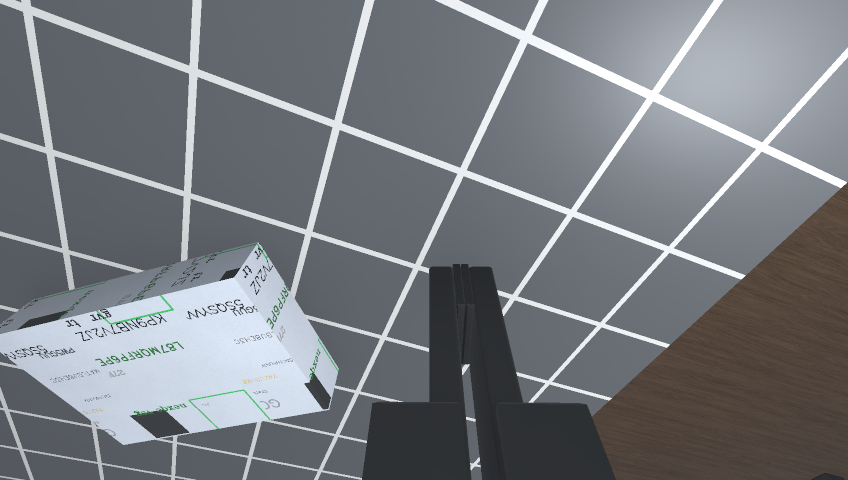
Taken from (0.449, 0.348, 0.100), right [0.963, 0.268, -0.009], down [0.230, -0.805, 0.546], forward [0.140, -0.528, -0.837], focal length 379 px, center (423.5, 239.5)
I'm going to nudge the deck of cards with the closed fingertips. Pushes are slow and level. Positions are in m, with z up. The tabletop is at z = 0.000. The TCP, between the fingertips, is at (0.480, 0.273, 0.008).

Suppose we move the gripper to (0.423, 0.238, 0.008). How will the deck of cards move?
It slides along with almost no turn.
